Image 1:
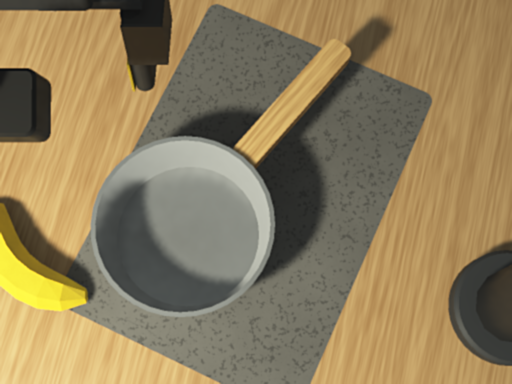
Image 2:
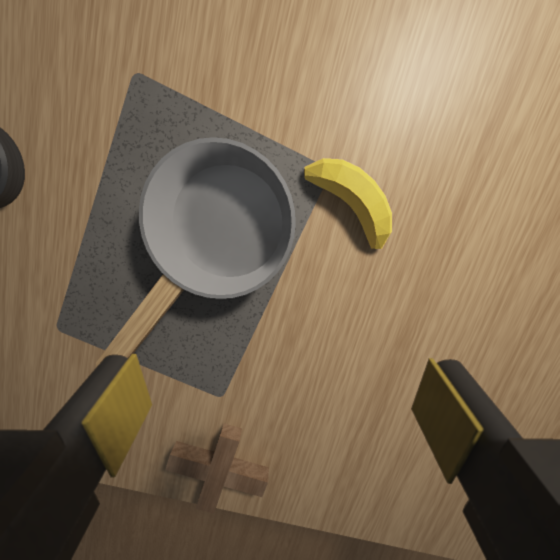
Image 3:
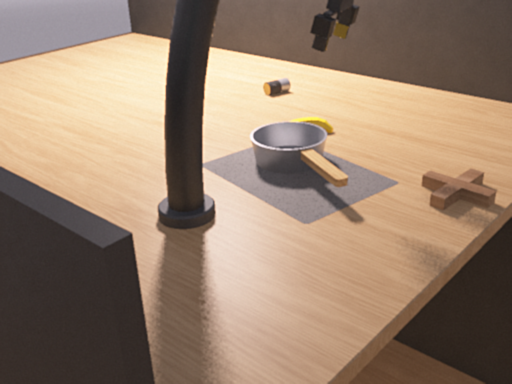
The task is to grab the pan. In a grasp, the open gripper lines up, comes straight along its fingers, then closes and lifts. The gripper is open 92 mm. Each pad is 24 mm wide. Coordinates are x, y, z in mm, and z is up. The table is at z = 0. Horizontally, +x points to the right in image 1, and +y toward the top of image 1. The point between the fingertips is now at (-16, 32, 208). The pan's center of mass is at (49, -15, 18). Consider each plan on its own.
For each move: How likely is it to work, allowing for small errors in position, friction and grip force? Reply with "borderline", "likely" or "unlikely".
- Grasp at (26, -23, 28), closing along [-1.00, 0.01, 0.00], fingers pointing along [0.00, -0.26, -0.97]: unlikely
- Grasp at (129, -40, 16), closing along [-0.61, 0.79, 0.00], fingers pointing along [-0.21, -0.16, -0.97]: unlikely
